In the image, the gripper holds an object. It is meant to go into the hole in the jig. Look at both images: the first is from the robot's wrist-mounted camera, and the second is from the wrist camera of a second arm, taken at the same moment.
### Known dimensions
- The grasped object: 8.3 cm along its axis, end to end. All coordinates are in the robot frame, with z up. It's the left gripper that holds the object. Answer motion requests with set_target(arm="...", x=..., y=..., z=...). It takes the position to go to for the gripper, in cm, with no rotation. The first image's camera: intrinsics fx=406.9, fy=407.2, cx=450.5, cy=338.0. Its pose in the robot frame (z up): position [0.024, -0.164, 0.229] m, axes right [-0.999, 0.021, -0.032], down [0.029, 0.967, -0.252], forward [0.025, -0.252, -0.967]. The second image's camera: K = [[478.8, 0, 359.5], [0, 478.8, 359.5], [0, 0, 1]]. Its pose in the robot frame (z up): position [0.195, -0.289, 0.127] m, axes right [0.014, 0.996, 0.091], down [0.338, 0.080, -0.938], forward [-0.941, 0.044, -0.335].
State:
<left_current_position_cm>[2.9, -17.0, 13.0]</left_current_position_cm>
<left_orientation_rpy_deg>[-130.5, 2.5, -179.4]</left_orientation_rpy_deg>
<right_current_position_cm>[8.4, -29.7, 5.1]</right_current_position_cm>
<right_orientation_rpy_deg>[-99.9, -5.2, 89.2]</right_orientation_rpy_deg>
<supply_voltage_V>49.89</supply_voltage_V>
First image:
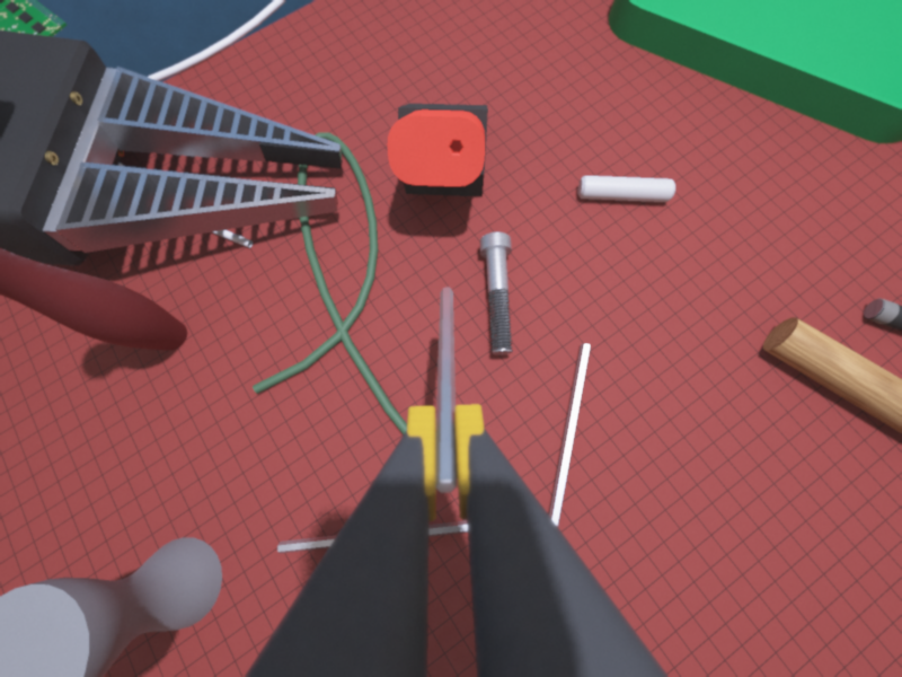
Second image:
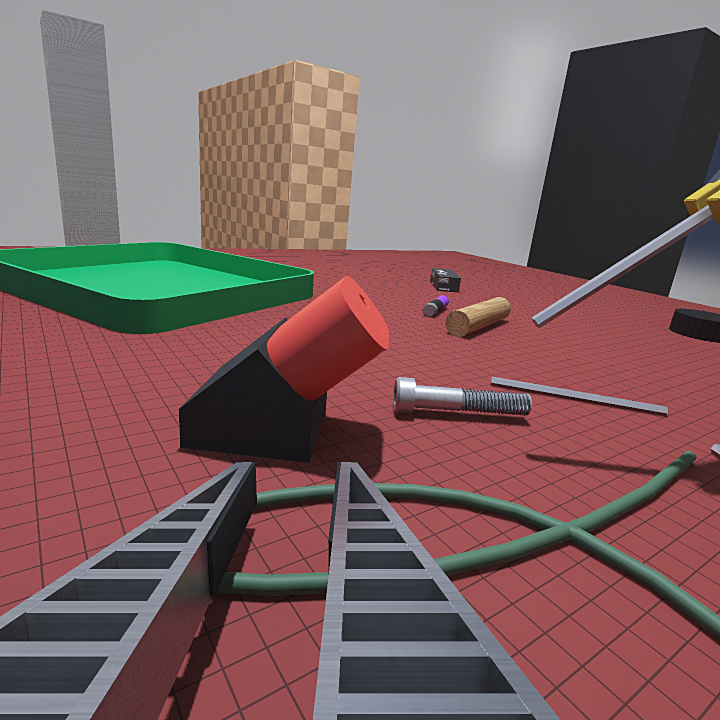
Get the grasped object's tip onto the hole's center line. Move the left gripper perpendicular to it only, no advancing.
set_target(arm="left", x=2.7, y=-19.9, z=16.2)

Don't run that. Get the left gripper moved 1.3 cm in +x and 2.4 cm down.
set_target(arm="left", x=4.2, y=-17.0, z=10.6)
